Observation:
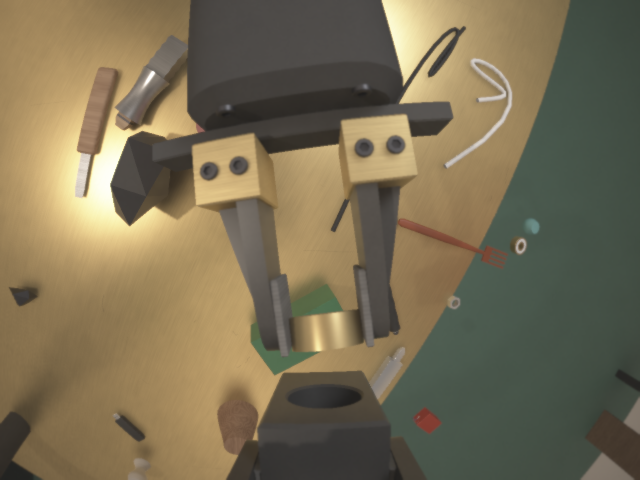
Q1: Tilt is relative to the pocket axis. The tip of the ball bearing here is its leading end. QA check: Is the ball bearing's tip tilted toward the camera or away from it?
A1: The tip is tilted 5° toward the camera.
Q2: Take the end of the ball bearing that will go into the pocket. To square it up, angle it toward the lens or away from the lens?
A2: Away from the lens
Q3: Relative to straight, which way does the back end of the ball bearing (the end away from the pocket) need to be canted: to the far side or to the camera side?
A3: Camera side
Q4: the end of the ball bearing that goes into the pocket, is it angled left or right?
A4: right
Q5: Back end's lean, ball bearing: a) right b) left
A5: b
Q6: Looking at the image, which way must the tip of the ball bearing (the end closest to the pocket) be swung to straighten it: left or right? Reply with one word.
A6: left
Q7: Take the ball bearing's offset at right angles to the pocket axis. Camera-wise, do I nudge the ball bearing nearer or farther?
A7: nearer
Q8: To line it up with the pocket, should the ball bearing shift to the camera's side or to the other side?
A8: the camera's side
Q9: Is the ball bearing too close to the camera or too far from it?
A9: Too far
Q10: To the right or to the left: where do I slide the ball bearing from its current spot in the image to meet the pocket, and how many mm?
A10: To the left, 1.4 mm
